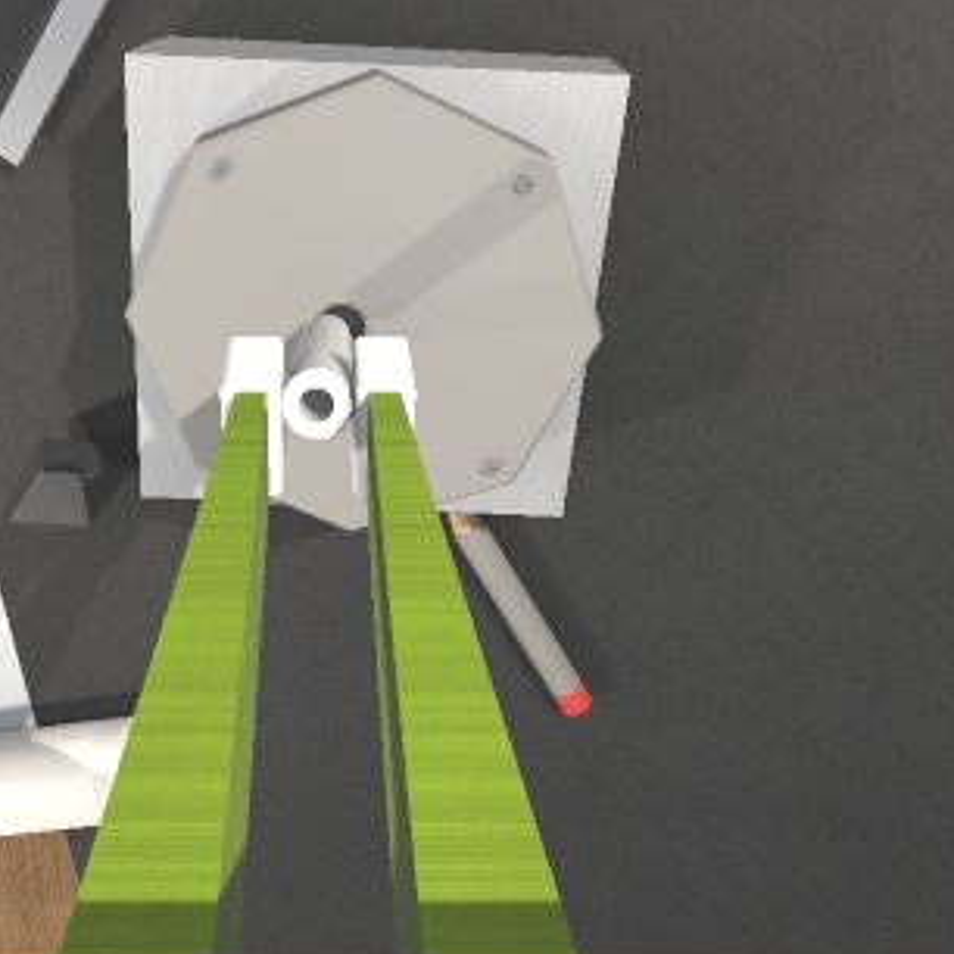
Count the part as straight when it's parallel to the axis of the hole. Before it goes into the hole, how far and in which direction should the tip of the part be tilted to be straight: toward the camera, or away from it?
14° toward the camera
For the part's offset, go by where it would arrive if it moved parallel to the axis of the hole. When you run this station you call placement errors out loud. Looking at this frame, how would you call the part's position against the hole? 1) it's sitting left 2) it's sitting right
1
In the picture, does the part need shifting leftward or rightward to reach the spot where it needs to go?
It needs shifting rightward.
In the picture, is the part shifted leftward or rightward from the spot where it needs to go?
It's shifted leftward.
